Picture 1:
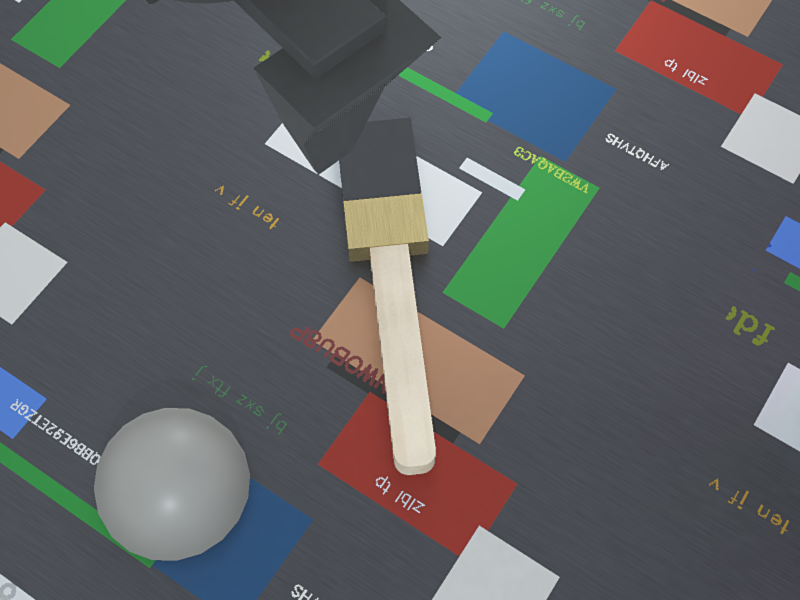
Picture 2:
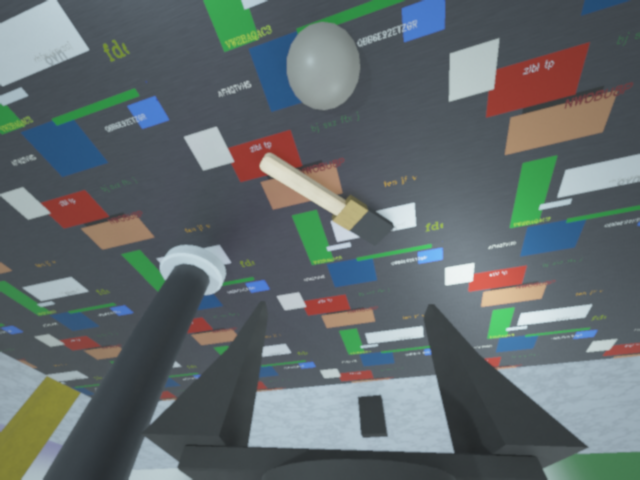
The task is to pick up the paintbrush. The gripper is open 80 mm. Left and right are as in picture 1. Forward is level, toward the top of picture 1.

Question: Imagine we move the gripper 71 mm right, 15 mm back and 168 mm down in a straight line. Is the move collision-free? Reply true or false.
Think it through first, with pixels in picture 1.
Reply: Path of the gripper's tip: (245, 74) to (456, 346)
Height above the table: 203 mm to 35 mm
Nothing is in the way.
Answer: true
